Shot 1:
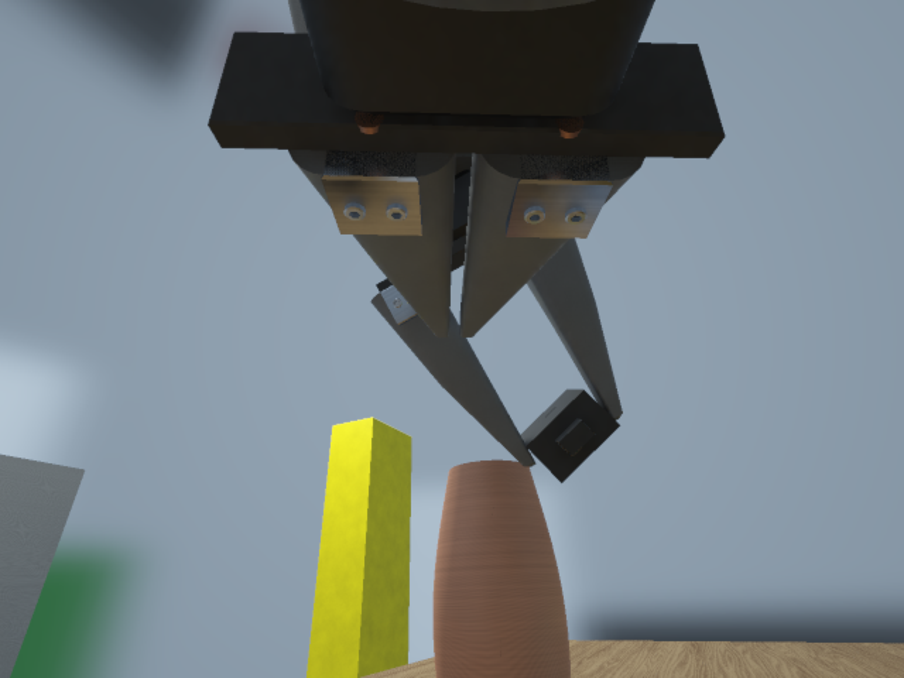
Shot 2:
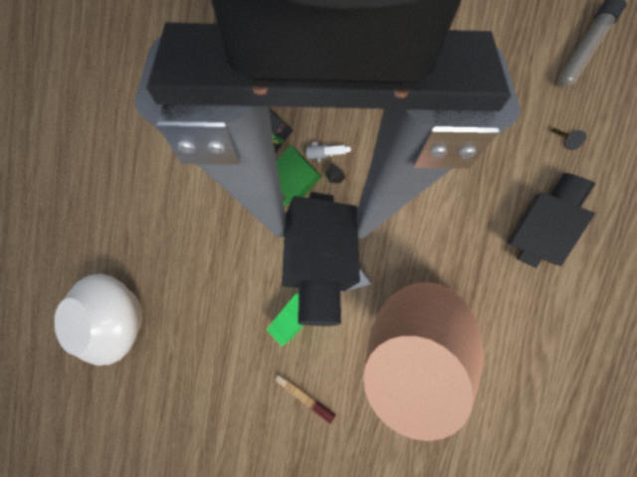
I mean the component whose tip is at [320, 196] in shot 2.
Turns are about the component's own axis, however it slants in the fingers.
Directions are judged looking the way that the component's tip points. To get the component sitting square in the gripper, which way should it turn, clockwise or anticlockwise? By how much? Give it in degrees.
Anticlockwise, 15°
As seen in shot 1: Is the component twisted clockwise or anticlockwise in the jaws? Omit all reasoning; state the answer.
Anticlockwise
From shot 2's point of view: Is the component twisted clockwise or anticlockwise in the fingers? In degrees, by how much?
Clockwise, 15°
